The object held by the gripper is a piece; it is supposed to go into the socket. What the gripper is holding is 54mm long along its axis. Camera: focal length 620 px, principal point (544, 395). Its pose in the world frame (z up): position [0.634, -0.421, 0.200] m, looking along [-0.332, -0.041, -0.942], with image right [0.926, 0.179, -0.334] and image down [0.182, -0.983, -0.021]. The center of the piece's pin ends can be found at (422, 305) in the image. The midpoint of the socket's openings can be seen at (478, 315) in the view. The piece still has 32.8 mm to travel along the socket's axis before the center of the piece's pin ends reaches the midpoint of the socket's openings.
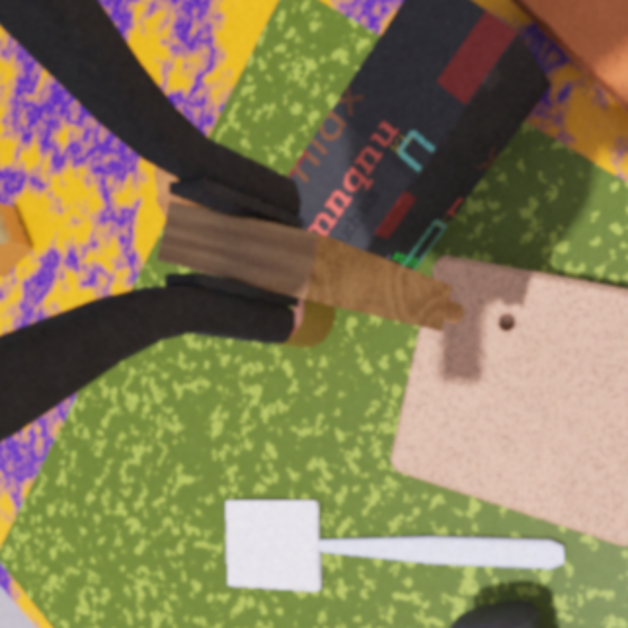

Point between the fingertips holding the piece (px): (287, 263)
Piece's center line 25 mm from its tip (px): (354, 284)
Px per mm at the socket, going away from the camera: 3.2
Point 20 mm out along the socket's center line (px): (443, 304)
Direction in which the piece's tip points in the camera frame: [0.33, 0.02, 0.94]
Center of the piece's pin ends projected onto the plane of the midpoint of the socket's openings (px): (483, 323)
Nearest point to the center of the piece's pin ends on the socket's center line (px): (416, 295)
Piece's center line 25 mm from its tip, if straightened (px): (354, 284)
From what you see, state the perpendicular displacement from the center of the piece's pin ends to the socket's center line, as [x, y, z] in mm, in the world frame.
[-2.0, 1.9, 0.0]
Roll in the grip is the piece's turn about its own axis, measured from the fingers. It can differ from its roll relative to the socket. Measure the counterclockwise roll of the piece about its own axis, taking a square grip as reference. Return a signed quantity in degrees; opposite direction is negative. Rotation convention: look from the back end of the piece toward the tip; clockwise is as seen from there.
-13
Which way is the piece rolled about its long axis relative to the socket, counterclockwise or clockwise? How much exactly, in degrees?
Clockwise, 1 deg
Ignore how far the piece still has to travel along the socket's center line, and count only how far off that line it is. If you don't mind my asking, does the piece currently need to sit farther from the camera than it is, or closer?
farther
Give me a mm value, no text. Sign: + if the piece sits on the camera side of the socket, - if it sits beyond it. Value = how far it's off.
2.2
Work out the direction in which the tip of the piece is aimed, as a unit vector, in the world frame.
[0.00, 0.00, -1.00]
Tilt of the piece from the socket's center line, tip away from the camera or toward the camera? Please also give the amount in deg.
0 deg
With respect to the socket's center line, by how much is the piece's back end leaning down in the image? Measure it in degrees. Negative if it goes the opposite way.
0
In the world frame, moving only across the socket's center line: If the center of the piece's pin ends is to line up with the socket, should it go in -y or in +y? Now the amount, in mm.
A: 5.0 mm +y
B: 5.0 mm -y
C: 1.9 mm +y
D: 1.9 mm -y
C
